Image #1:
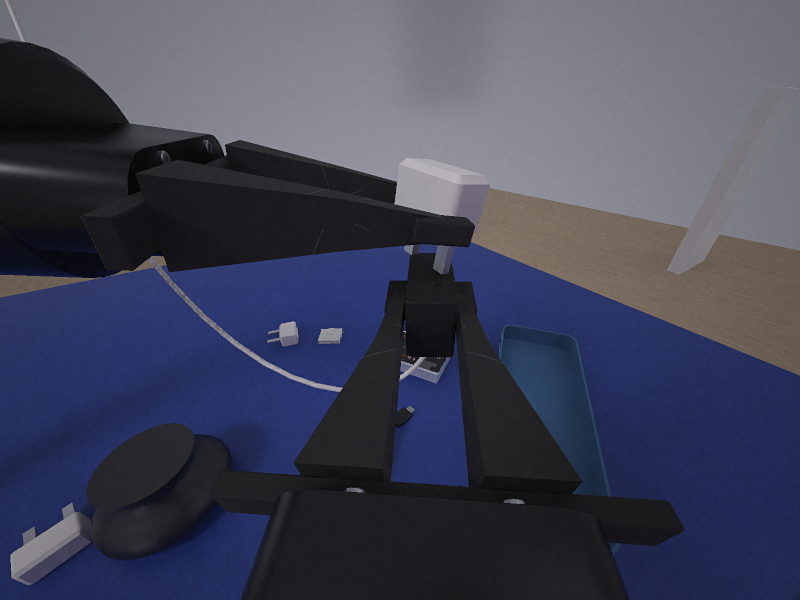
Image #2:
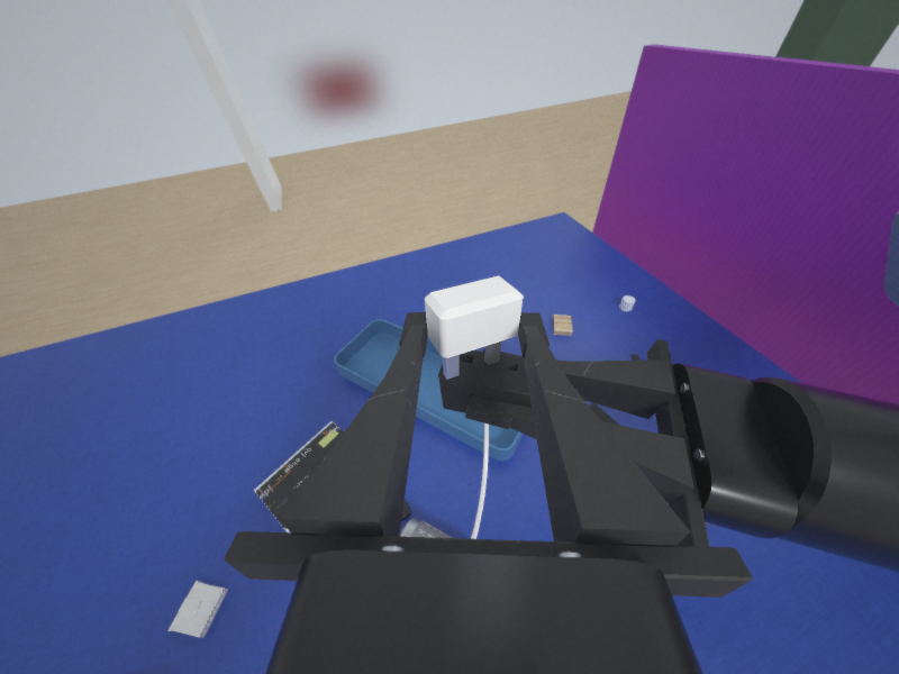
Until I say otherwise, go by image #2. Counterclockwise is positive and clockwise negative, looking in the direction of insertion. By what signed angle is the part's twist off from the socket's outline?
+40.4°
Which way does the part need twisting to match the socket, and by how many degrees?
Clockwise, 40.4°
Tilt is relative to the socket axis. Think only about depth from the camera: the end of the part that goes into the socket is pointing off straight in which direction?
Toward the camera
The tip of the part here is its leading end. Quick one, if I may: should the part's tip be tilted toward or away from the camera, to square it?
Away
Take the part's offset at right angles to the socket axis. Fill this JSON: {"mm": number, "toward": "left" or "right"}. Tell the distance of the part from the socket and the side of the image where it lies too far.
{"mm": 7.8, "toward": "left"}
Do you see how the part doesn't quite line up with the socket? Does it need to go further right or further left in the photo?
It needs to go further right.
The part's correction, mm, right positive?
7.8 mm
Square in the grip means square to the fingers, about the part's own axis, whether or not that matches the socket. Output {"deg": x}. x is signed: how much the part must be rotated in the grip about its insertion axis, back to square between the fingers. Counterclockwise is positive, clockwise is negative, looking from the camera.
{"deg": -27.0}
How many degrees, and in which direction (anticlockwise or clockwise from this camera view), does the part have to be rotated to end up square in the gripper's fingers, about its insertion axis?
27.0°, clockwise
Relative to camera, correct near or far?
Far
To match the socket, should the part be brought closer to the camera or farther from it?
Farther
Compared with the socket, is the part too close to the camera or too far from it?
Too close
